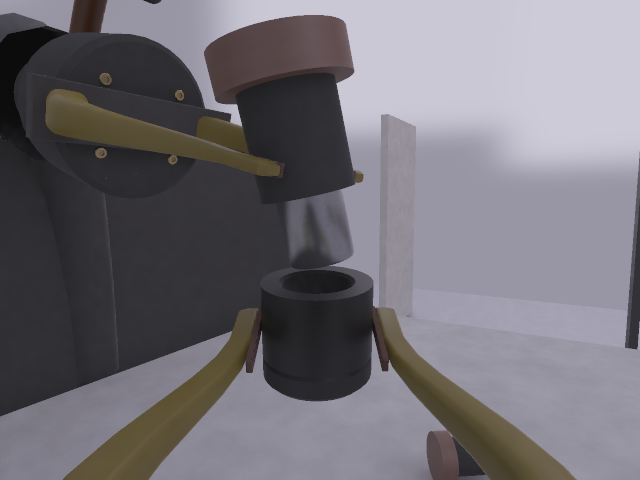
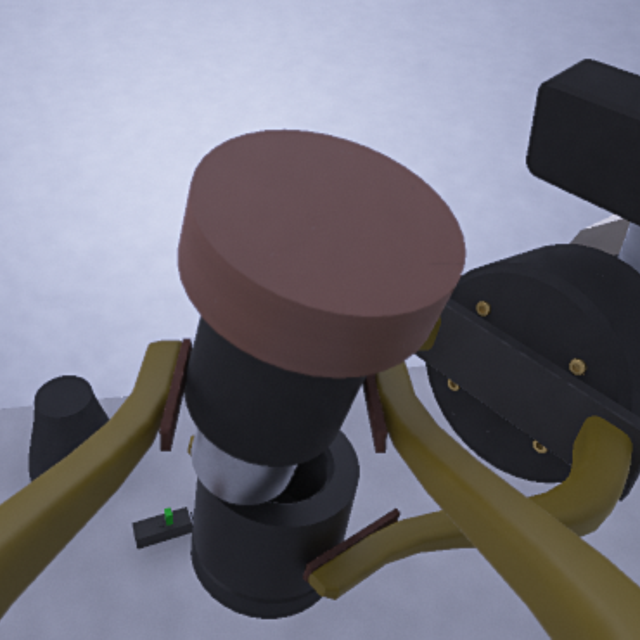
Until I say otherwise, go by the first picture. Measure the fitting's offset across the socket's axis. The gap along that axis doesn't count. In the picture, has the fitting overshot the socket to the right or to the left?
It has overshot to the right.
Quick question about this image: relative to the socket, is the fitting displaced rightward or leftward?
It's displaced rightward.
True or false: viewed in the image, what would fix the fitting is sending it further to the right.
False
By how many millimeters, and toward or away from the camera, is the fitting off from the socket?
9.5 mm away from the camera.
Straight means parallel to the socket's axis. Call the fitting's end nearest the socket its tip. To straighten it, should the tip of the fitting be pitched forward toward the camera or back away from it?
The tip should be pitched back away from the camera.
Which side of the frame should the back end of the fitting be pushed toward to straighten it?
Right
